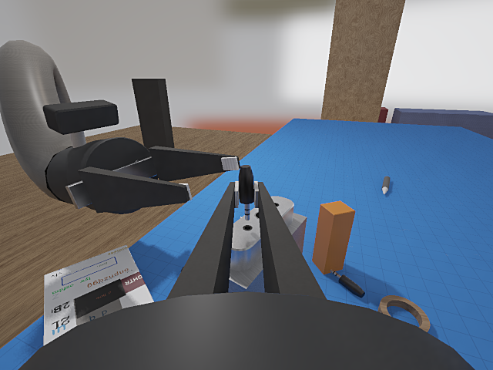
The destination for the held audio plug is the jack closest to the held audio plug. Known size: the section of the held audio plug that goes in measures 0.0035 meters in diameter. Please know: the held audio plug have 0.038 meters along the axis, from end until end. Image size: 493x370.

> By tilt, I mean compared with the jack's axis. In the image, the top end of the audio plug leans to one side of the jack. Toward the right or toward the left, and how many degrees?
Toward the left, 2.0°
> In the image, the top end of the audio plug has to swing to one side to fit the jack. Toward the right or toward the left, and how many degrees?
Toward the right, 2.0°
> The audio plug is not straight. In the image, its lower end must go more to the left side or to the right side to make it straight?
left
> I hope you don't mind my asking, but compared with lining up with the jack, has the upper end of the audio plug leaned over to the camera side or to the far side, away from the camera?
Far side
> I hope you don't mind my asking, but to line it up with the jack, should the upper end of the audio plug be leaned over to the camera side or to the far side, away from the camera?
Camera side
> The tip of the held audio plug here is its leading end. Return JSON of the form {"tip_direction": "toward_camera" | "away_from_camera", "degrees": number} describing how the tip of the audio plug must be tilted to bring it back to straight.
{"tip_direction": "away_from_camera", "degrees": 4.1}
